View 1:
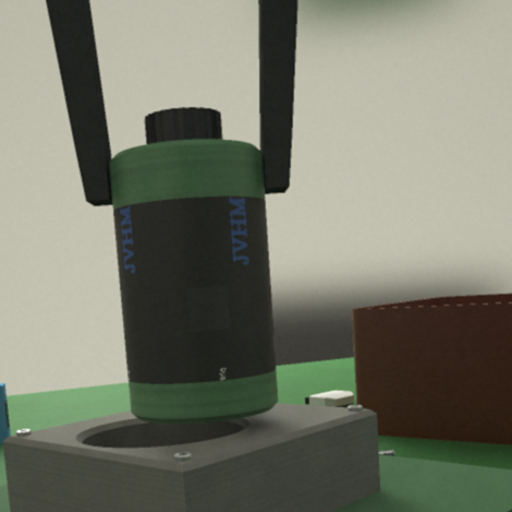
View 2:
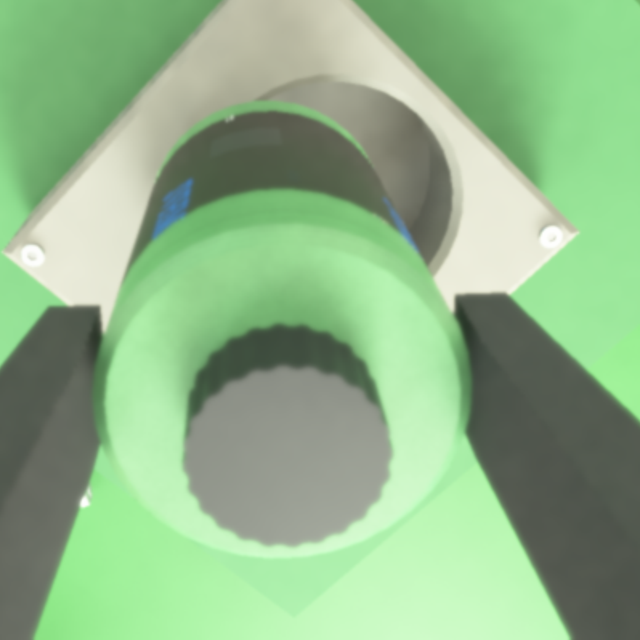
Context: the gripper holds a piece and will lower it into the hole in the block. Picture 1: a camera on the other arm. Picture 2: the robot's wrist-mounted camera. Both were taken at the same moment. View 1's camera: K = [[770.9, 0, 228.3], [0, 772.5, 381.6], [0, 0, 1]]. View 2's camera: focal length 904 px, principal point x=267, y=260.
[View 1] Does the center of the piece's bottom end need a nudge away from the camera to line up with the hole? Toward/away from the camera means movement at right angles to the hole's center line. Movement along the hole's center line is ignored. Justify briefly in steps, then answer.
View 1: leading end at x=205, y=410, hole at x=163, y=429
View 2: leading end at x=266, y=212, hole at x=331, y=206
Let g be the gap along the axis, d the offset away from view 1's camera, and s the offset to the right in view 1
s ≈ 15.0 mm
In view 1 it looks 5.0 mm out along the axis: 0.98 g + 0.18 d = 5.0
In view 2 it looks -3.2 mm out along the axis: 0.31 g + 0.92 d - 0.23 s = -3.2
Solving: g = 5.4 mm, d = -1.5 mm
Final answer: yes
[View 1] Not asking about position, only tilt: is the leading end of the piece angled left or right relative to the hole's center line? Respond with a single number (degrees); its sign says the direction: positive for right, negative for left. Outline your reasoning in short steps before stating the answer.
Leading end at x=205, y=410
50 mm back along its center line: x=194, y=265
If it were straight, that would be at x=194, y=265
The difference has a component of 0.1 px left
At about 2.94 px/mm, that's 0.1 / 2.94 = 0.0 mm
Its back end leans asin(0.0 / 50) = 0° that way
Final answer: 0
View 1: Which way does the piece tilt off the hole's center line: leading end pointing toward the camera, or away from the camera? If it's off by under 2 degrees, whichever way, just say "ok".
ok
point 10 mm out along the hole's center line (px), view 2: x=335, y=220
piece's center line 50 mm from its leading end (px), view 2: x=274, y=300
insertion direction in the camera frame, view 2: [-0.03, -0.35, 0.94]
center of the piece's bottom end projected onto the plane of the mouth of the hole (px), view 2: x=265, y=205
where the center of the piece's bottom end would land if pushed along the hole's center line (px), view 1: x=206, y=426
